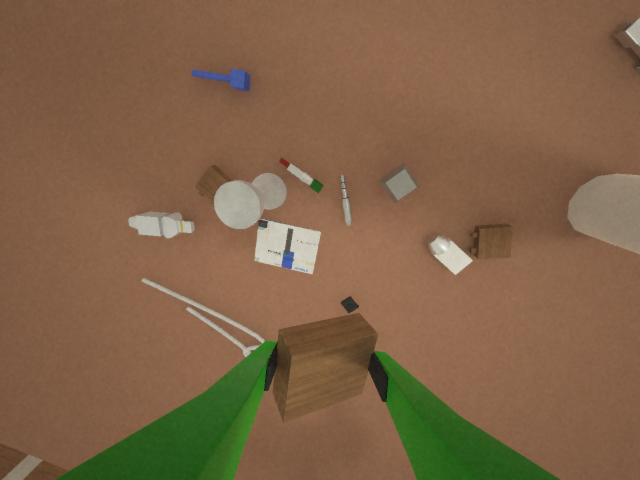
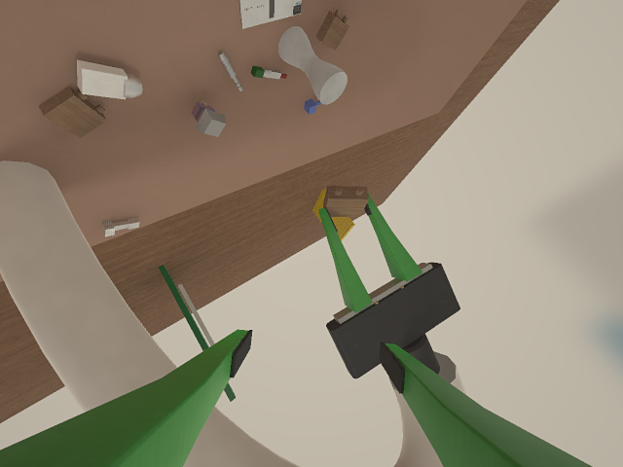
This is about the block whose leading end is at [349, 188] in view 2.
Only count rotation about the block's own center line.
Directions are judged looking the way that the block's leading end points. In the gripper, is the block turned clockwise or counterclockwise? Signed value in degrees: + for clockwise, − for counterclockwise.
-28
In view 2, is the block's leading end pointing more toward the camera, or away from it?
Toward
